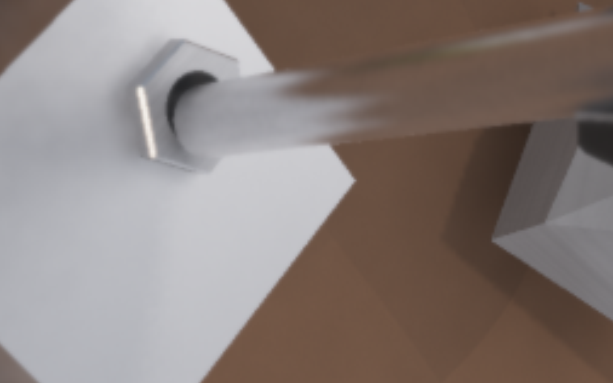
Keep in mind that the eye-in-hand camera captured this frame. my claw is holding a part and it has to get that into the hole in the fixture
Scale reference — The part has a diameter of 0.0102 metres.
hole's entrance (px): (197, 107)
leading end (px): (204, 121)
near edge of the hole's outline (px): (166, 104)
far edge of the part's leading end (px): (234, 124)
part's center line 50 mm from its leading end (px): (469, 81)
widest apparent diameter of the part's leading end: 74 px
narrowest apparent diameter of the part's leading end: 60 px
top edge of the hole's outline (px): (200, 70)
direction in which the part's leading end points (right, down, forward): [-0.61, 0.11, 0.79]

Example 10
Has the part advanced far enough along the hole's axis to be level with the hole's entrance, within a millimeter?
yes
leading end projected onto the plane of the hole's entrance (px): (201, 121)

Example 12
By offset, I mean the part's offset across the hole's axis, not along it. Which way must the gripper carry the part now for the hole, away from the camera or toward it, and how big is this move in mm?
Toward the camera, 1 mm.

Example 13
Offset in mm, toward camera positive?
-1 mm

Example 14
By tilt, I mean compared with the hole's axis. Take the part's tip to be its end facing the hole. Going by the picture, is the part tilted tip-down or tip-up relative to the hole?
tip-down

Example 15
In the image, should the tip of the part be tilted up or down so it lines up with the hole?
up

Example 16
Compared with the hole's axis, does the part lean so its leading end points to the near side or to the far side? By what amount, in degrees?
far side, 1°
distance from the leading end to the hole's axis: 2 mm
